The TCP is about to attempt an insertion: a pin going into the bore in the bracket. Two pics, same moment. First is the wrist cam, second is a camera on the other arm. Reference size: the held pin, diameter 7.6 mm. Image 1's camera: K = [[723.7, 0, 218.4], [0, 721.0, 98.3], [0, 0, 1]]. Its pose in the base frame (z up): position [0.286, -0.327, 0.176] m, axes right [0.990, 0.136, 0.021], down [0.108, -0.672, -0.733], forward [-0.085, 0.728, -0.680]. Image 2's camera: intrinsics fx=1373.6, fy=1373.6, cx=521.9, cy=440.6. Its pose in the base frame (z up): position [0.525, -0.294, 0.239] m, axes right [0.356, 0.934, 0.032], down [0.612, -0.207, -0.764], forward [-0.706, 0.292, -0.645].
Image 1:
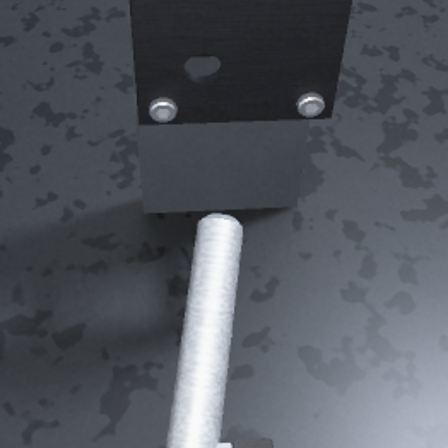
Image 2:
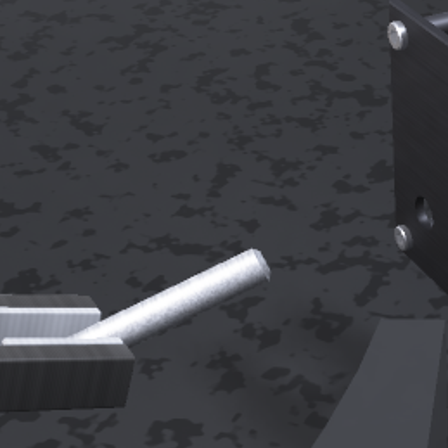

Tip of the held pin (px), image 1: [221, 219]
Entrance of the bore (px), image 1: [203, 68]
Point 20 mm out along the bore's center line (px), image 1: [209, 138]
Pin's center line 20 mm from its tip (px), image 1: [205, 343]
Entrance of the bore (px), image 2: [424, 213]
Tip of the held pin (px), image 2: [265, 262]
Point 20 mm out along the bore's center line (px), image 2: [343, 237]
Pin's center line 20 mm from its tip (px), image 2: [179, 303]
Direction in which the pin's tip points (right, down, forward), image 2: [0.89, -0.45, 0.08]
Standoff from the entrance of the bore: 38.9 mm
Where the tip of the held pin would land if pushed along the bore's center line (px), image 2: [425, 214]
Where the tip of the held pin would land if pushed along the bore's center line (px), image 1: [207, 67]
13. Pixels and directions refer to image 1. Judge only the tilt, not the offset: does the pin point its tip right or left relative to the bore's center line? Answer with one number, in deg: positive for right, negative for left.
12
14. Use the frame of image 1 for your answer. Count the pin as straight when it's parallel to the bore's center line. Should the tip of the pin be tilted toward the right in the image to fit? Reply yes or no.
no
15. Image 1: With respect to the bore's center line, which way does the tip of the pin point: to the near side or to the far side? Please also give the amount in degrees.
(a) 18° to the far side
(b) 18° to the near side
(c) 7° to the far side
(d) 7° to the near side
b
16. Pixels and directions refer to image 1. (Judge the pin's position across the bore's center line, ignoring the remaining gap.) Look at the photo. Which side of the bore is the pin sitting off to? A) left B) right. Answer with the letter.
B
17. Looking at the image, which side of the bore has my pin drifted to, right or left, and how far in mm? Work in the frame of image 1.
Right, 0.9 mm
